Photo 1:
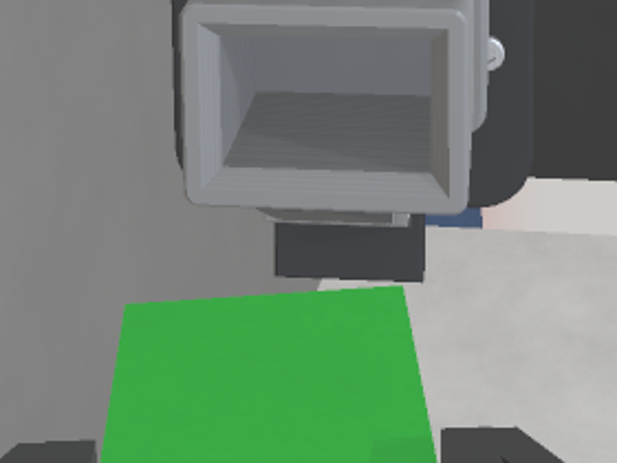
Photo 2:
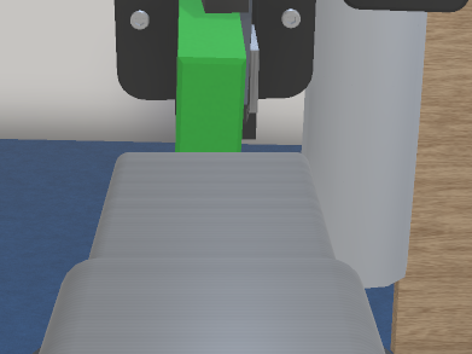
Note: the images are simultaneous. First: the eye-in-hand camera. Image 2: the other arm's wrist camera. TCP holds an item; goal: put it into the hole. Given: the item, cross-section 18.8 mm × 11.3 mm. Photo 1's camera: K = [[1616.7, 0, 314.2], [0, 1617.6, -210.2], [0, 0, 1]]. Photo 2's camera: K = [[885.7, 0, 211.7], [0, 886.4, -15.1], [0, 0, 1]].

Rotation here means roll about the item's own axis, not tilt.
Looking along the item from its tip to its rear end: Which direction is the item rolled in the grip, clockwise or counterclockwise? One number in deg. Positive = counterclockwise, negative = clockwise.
-2
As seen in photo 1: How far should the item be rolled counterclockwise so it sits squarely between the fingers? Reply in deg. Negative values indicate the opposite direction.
-2
